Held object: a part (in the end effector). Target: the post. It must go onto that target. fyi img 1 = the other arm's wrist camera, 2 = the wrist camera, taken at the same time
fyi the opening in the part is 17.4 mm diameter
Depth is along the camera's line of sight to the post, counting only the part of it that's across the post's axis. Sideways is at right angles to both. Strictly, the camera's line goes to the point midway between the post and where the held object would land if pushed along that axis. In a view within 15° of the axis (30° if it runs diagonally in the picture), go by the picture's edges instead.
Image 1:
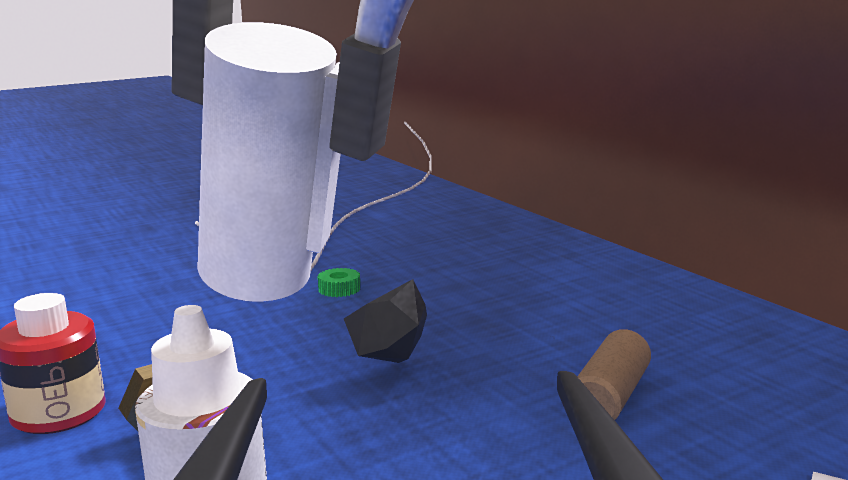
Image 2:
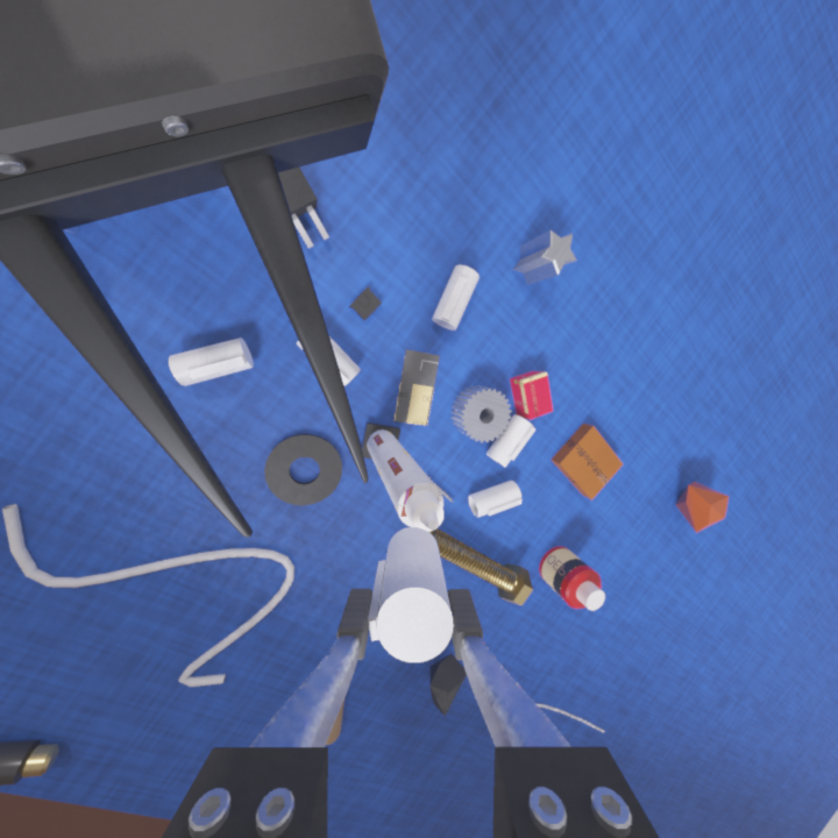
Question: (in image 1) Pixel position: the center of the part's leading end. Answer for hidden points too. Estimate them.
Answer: x=254, y=268
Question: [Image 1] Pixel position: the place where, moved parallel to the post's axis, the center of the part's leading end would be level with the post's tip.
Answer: x=257, y=304
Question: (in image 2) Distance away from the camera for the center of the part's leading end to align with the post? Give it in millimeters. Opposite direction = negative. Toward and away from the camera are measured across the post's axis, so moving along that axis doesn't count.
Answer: -1
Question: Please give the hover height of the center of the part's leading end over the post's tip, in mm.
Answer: 7
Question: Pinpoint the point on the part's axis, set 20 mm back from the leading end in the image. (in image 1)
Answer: x=262, y=172
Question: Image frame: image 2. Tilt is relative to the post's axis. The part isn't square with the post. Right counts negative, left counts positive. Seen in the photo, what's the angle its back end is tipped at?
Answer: 9°
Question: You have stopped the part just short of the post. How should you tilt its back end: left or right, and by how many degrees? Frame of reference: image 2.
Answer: Right, 9°
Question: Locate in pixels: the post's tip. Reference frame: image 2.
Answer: x=433, y=524
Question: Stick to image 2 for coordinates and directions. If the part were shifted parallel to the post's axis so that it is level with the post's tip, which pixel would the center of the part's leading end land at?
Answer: x=408, y=541
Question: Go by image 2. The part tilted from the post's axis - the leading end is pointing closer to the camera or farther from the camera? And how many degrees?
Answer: 15° farther
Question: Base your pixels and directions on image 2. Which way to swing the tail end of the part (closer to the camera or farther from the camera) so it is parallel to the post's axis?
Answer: farther
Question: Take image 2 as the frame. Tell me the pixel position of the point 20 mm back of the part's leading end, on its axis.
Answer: x=413, y=579
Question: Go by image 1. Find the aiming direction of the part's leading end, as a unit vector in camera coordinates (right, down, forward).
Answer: [-0.17, 0.83, 0.53]
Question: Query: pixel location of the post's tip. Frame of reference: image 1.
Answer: x=188, y=310
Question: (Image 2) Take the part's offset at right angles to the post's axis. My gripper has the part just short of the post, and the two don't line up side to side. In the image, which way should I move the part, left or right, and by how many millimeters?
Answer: Right, 12 mm
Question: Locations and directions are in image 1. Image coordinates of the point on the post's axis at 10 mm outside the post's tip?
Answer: x=182, y=258
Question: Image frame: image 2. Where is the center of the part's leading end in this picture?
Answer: x=413, y=551
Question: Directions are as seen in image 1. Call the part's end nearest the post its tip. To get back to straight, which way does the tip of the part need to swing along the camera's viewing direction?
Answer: Toward the camera
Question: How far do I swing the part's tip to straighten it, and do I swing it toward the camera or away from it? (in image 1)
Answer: 16°, toward the camera
